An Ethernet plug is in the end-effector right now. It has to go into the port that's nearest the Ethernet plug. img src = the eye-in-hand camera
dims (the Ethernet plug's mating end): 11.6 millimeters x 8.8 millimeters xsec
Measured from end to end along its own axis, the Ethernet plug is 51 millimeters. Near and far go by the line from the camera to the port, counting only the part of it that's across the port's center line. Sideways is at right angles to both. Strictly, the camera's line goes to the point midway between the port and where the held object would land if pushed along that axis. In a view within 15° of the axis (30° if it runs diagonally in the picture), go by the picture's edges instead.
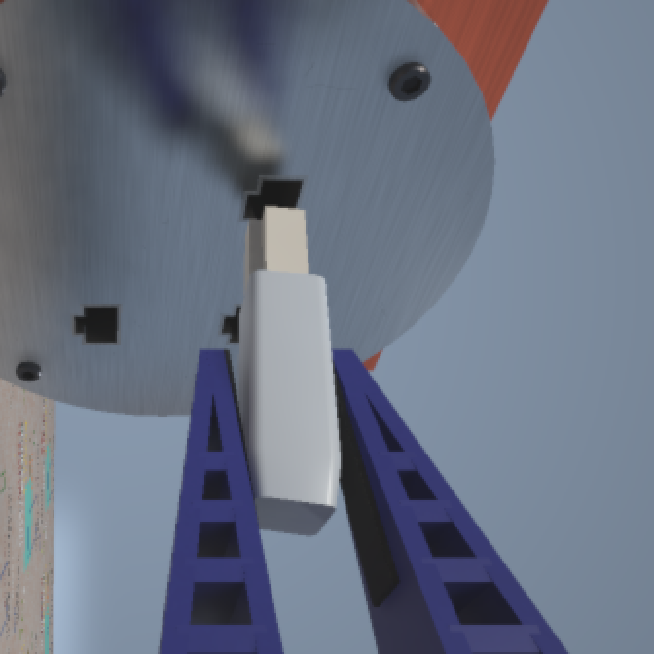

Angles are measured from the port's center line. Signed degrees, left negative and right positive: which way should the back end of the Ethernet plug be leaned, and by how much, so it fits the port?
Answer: +10°
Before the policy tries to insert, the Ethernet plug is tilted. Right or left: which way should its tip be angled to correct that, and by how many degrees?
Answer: Left, 10 degrees
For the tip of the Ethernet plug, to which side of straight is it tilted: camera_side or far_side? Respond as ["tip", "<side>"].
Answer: ["tip", "camera_side"]
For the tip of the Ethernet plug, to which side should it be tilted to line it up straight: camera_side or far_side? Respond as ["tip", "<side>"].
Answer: ["tip", "far_side"]
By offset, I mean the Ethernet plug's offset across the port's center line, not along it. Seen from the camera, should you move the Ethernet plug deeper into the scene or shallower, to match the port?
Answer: Deeper
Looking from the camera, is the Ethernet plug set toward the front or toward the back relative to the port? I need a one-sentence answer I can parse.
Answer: It is set toward the front.
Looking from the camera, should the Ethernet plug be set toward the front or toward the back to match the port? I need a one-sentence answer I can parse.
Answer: It should be set toward the back.
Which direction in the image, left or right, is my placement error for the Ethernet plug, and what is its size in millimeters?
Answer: Left, 0.9 mm
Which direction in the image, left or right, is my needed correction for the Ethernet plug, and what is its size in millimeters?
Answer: Right, 0.9 mm
